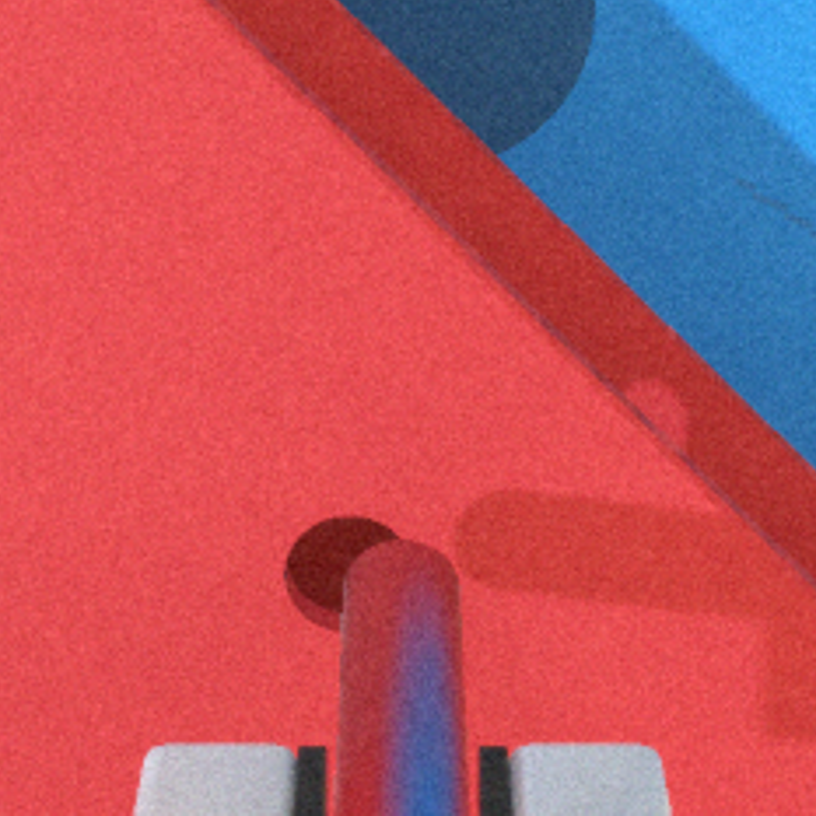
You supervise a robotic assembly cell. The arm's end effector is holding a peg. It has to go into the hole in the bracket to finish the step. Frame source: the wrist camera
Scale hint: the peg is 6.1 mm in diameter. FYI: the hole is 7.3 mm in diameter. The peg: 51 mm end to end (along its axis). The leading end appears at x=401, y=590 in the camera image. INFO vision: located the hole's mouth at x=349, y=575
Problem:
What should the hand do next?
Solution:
Swing the peg's back end 2 deg toward the viewer, pivoting on its leading end. Move the peg 2.8 mm to the left and 2.7 mm away from the viewer. Then push it straight in.
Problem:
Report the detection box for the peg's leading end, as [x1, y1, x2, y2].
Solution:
[343, 539, 459, 641]
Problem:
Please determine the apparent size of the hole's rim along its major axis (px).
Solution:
131
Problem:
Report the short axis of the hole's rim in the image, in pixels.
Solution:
117
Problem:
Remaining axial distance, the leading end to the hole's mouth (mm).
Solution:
6.3 mm
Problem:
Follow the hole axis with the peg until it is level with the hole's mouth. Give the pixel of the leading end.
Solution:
x=401, y=531
